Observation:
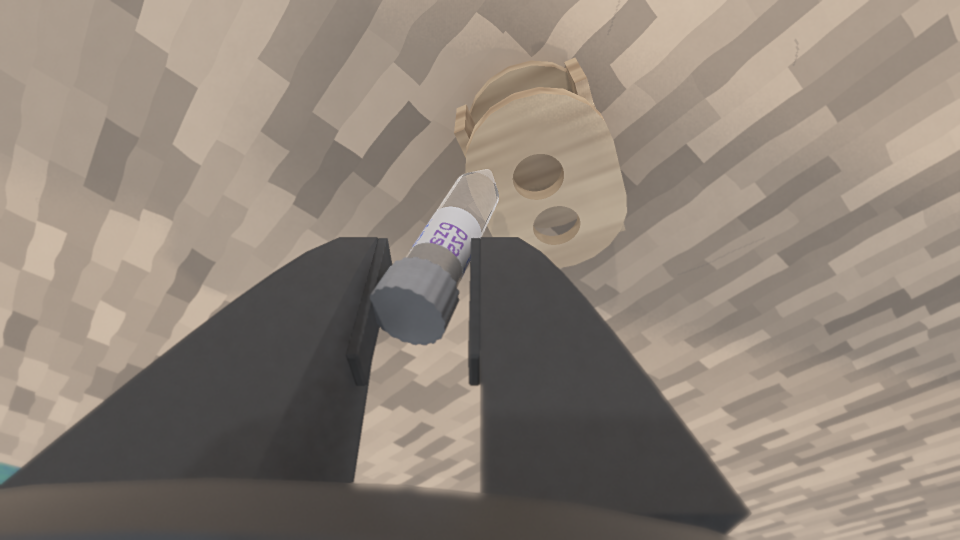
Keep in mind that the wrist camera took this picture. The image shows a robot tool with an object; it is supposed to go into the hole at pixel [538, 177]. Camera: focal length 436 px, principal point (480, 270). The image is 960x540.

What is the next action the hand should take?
Swing the object's back end 16 degrees to the right and 3 degrees away from the viewer, pivoting on its tip. Move the object 13 mm to the right and 7 mm away from the viewer. Then guide it straight in.

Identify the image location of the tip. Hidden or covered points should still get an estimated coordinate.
(487, 174)

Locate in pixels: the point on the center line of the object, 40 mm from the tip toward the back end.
(427, 279)

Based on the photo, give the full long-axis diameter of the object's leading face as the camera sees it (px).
11 px

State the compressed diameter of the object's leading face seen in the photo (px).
9 px

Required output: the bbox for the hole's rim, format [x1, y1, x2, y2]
[512, 153, 564, 199]

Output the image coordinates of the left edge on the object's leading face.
(482, 174)

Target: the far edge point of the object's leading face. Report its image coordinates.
(488, 178)

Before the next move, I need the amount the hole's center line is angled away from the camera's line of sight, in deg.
30 degrees

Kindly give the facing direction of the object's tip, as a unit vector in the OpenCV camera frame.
[0.27, -0.63, 0.73]

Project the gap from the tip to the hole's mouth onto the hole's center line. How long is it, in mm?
8 mm

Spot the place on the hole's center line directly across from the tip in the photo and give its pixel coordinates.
(541, 192)

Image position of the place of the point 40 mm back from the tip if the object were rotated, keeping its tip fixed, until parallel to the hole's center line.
(490, 286)

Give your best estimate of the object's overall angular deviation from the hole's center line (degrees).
16 degrees
